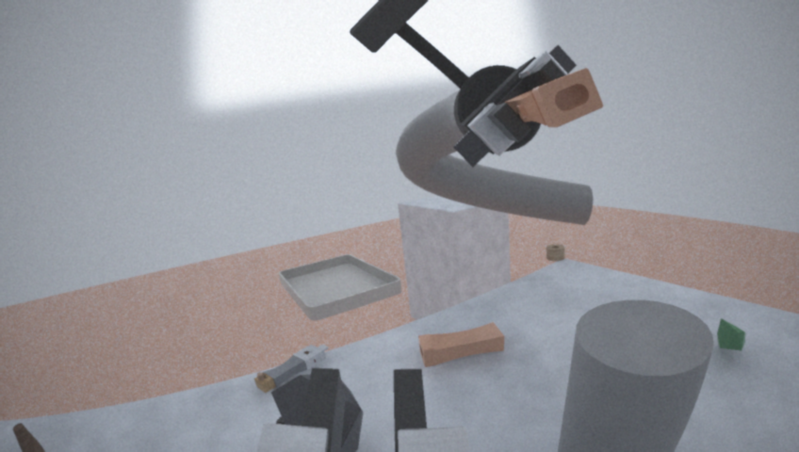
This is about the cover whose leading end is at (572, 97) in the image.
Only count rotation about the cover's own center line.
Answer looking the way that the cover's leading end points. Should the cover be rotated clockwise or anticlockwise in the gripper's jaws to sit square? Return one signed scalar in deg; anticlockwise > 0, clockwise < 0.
-20
